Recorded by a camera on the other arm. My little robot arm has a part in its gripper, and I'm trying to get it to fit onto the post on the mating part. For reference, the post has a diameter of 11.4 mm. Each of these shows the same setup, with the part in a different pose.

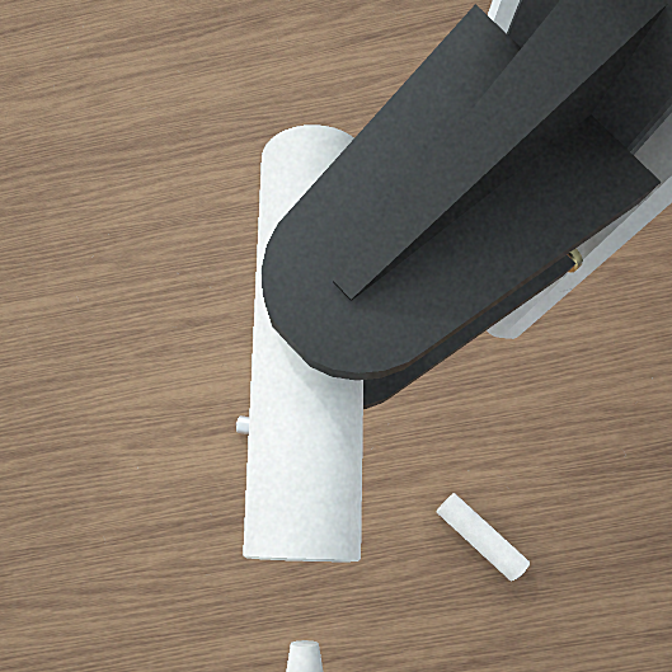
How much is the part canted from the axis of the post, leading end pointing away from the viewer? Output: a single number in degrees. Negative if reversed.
-2.8

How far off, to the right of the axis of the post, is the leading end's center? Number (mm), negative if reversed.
-0.3

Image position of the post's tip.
(304, 643)

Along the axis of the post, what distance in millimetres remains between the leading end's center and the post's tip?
10.1 mm

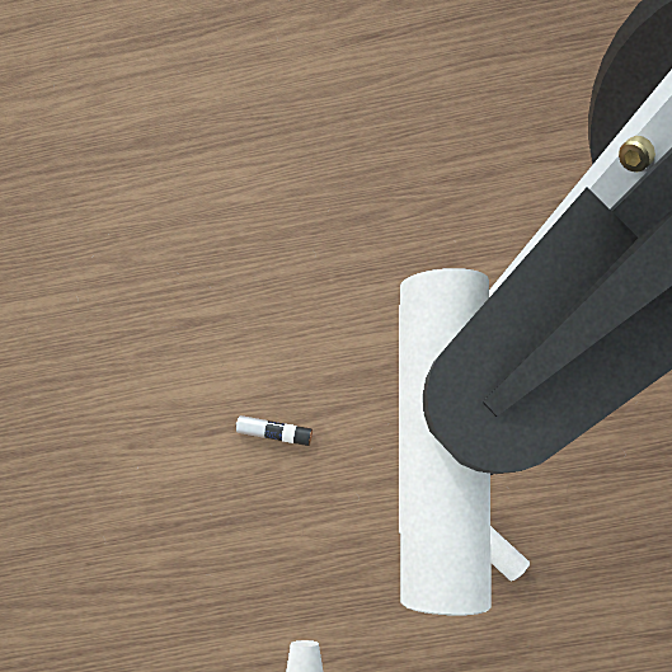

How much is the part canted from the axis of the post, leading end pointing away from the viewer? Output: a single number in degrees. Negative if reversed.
3.7

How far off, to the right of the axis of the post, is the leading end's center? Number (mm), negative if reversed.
19.7

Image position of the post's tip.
(304, 643)

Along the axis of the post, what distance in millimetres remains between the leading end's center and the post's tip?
0.6 mm

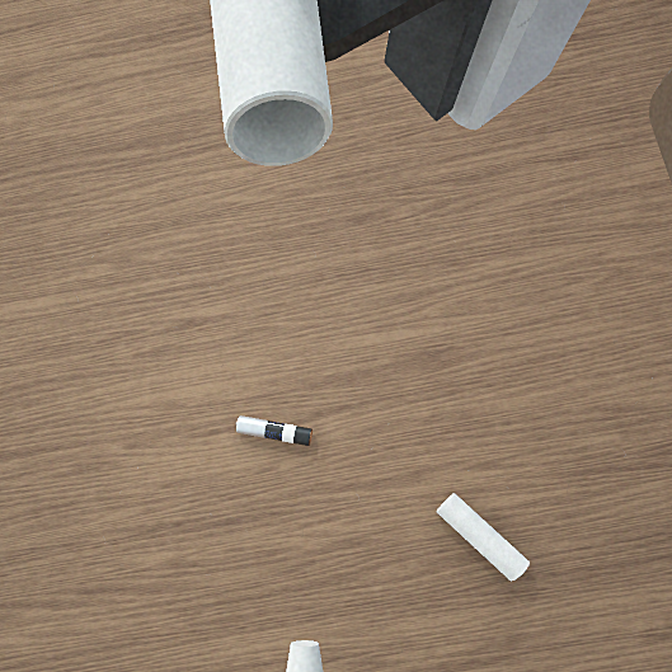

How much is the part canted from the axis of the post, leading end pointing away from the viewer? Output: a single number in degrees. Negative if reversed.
0.0

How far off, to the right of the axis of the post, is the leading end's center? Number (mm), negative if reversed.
-3.4

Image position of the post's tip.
(304, 643)

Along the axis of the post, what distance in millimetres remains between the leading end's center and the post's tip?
66.7 mm

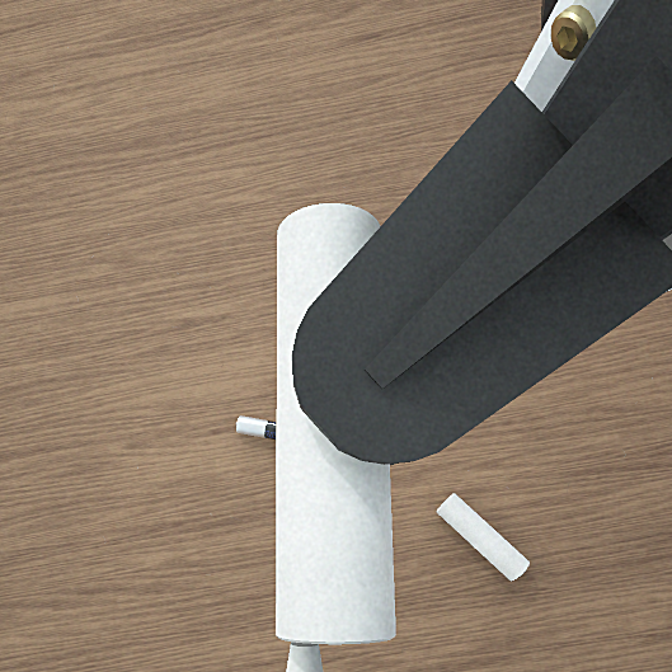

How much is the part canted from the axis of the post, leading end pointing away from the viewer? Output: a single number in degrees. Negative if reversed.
-5.3

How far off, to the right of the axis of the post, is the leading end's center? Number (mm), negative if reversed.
3.8

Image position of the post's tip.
(304, 643)

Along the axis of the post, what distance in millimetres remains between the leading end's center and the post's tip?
0.8 mm

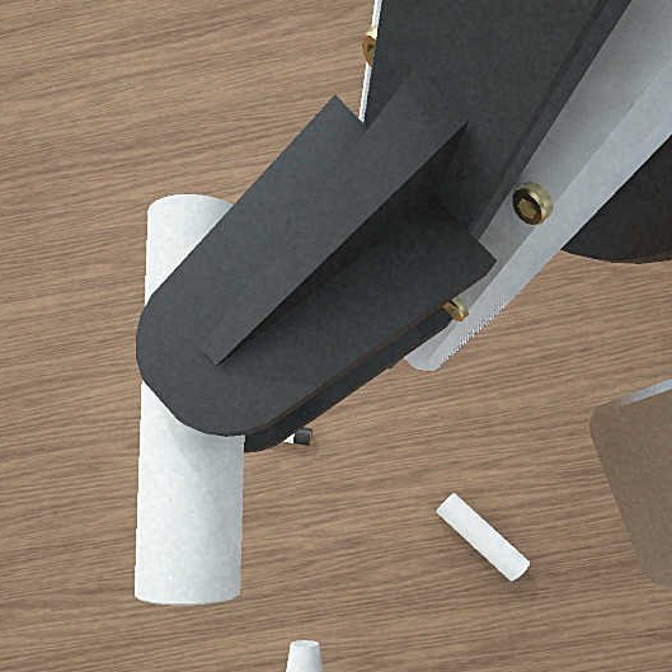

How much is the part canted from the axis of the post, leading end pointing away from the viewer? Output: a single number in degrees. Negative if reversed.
3.1

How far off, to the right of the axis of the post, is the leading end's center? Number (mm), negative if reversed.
-15.2

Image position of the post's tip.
(304, 643)

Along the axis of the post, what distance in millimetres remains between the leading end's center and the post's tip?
4.4 mm
